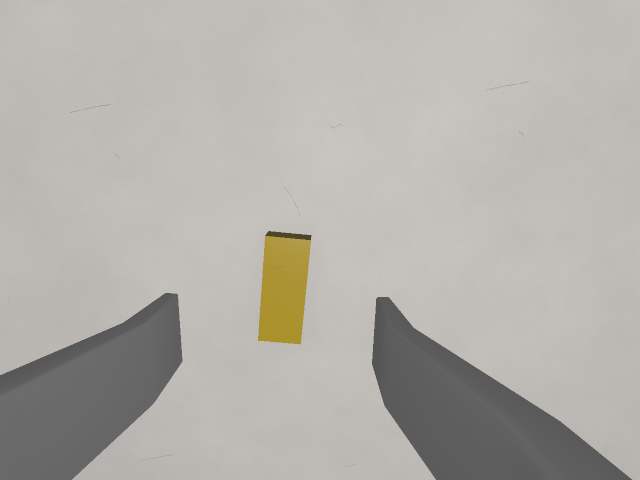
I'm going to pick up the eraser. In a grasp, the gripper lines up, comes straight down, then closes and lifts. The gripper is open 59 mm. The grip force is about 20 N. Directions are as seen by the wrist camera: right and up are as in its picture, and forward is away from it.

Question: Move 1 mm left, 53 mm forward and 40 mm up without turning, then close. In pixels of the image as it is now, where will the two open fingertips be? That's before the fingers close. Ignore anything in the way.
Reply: [226, 212] and [354, 215]

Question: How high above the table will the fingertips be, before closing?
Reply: 10 mm

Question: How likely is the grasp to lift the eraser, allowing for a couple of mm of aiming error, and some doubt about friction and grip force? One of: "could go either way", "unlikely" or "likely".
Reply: unlikely
